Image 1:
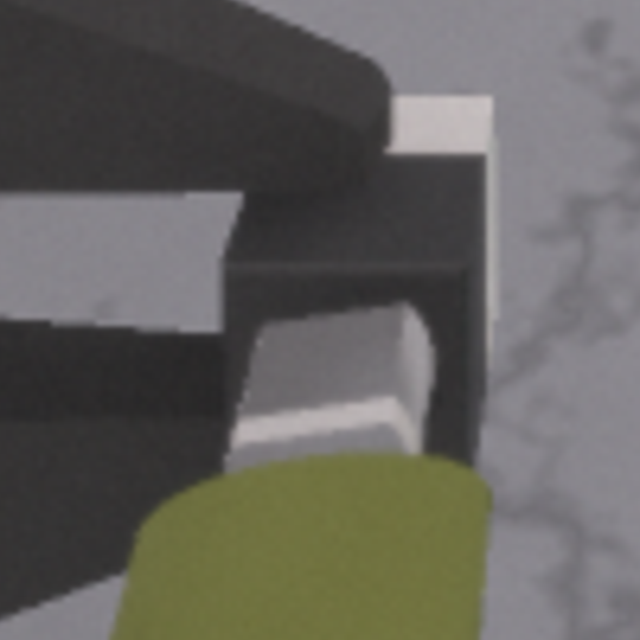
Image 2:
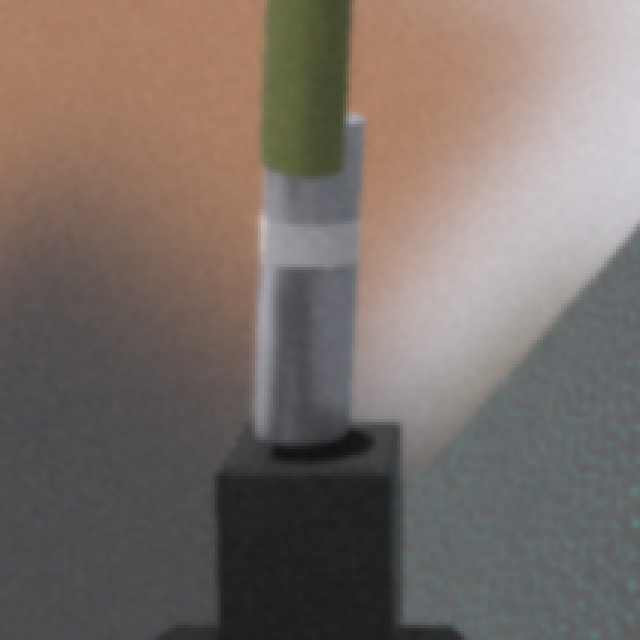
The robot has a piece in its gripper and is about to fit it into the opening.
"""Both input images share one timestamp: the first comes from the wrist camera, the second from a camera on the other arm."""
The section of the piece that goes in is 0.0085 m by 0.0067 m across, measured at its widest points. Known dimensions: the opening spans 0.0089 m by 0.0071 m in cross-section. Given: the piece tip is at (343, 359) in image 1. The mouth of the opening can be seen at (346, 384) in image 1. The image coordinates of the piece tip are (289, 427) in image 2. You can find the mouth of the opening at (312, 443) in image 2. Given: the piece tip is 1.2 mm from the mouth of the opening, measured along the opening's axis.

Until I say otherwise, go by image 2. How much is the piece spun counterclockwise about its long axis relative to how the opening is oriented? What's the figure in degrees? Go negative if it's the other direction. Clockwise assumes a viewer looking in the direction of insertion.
9
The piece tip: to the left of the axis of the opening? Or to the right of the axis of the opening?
Left
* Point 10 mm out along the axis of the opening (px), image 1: (330, 452)
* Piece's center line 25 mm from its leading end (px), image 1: (304, 576)
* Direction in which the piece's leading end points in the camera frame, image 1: [0.01, -0.24, 0.97]
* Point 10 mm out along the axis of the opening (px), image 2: (310, 303)
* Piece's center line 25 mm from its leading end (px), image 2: (305, 73)
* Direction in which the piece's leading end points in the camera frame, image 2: [-0.06, 0.99, 0.13]
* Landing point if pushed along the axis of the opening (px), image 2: (289, 443)
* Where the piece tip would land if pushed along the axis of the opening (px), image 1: (345, 351)
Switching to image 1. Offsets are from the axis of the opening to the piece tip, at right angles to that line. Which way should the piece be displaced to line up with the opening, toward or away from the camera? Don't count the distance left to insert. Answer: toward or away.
away
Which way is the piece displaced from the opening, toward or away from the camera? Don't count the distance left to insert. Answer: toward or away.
toward
